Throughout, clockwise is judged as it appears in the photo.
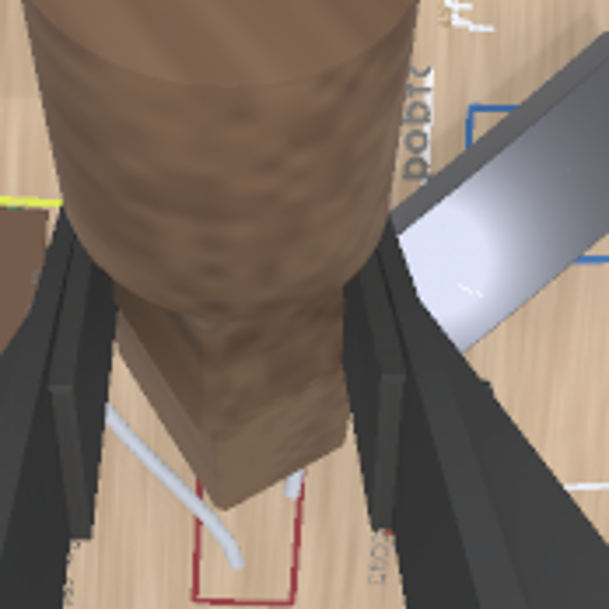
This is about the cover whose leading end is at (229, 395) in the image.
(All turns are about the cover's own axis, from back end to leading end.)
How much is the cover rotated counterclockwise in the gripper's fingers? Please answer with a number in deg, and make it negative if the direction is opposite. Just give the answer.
+29
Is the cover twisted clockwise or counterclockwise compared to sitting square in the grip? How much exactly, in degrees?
29° counterclockwise
